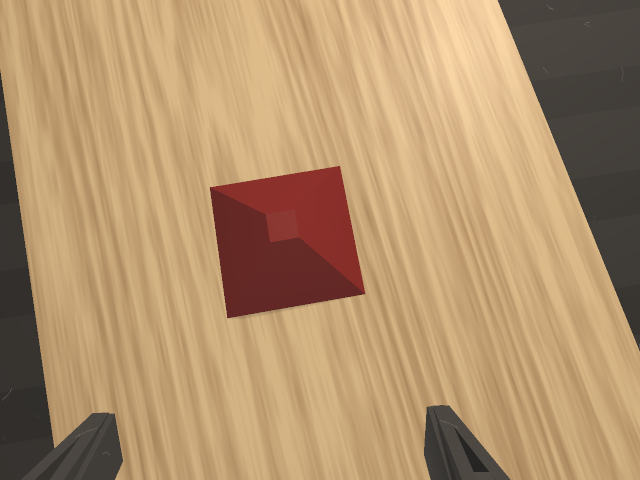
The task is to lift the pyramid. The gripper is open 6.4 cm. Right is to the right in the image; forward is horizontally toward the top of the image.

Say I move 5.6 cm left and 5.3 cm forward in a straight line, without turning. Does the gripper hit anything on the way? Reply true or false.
false
